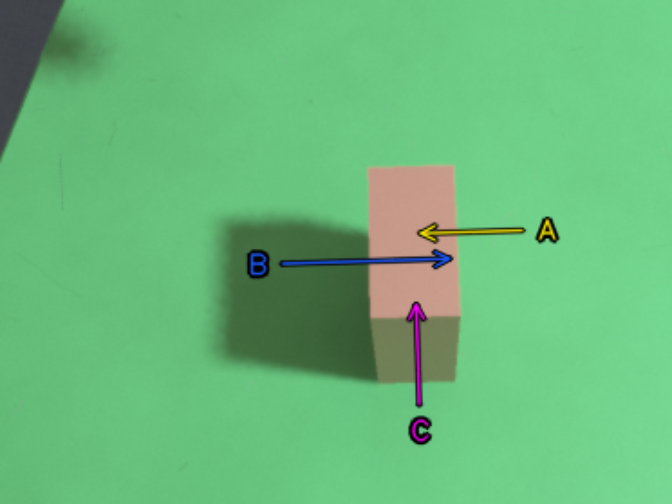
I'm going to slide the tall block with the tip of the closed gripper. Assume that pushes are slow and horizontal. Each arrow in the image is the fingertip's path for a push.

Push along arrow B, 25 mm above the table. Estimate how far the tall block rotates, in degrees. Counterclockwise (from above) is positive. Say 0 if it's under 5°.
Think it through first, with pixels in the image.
The push goes from (282, 263) to (449, 258).
In the image, it goes mostly right.
The center of mass is at (414, 280). Projected to the push's height, it's at (414, 292).
The push's line passes above the center of mass.
Pushing right, above the center of mass, turns it clockwise.
Answer: -60
